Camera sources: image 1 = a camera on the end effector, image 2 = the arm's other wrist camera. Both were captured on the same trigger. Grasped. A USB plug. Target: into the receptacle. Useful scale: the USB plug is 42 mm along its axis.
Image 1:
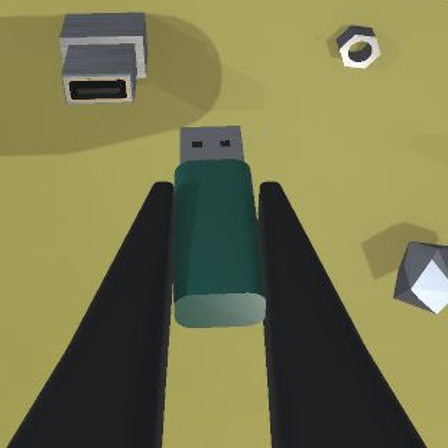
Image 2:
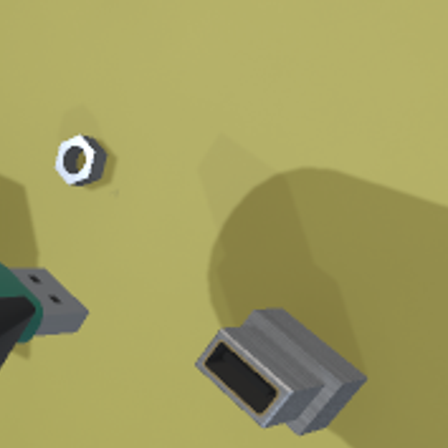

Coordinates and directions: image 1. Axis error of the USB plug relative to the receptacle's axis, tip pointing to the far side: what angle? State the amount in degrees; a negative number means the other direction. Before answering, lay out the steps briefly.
Tip at [210, 134]
30 mm back along its center line: [217, 249]
If it were straight, that would be at [216, 251]
The difference has a component of 2.3 px to the near side
At about 4.14 px/mm, that's 2.3 / 4.14 = 0.6 mm
Its tail end leans asin(0.6 / 30) = 1° that way, so its tip points to the far side
Answer: 1

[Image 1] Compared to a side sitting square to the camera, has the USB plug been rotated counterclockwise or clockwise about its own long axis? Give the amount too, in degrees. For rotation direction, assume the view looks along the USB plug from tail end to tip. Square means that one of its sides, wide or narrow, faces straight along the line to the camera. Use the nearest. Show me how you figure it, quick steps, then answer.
Across its tip, its midline runs from [180, 135] to [240, 133]
Square to the camera, that would run from [180, 136] to [240, 132]
So it's rolled about 2° clockwise
Answer: clockwise, 2 degrees

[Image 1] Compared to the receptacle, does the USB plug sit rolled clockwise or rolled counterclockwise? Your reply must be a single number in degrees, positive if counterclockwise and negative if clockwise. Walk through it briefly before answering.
Across its tip, its midline runs from [180, 135] to [240, 133]
Matched to the receptacle, that would run from [180, 135] to [240, 133]
So it's rolled about 0°
Answer: 0

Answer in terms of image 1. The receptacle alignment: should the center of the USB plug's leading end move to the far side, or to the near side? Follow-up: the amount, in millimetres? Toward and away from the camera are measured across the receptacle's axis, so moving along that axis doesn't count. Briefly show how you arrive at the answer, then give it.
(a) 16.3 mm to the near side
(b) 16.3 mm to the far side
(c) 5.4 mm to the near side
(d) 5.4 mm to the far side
Image 1: tip at [210, 134], receptacle at [98, 89]
Image 2: tip at [60, 299], receptacle at [240, 377]
Let g be the gap along the axis, d the offset away from image 1's camera, and s the offset to the right in image 1
s ≈ 24.2 mm
In image 1 it looks 5.1 mm out along the axis: 0.59 g + 0.8 d - 0.11 s = 5.1
In image 2 it looks 25.0 mm out along the axis: 0.46 g - 0.74 d + 0.48 s = 25.0
Solving: g = 20.4 mm, d = -5.4 mm
Answer: d

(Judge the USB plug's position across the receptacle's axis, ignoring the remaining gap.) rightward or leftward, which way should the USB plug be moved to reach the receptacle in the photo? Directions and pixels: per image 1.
leftward

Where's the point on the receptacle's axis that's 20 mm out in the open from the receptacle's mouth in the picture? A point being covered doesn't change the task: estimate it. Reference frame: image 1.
[88, 147]

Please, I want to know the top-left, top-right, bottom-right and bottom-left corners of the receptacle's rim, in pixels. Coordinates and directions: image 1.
[68, 80], [125, 79], [127, 98], [71, 99]

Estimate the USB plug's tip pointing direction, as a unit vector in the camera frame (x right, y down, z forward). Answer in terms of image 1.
[-0.04, -0.58, 0.81]

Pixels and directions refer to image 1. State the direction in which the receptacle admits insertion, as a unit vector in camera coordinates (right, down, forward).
[-0.04, -0.60, 0.80]

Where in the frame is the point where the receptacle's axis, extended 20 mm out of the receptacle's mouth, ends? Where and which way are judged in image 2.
[175, 388]

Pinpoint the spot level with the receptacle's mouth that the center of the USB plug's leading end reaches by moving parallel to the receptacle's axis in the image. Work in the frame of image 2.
[130, 297]

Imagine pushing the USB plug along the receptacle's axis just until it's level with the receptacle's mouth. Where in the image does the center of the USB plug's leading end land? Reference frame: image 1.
[207, 77]

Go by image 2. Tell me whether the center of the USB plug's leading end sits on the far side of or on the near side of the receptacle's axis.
far side
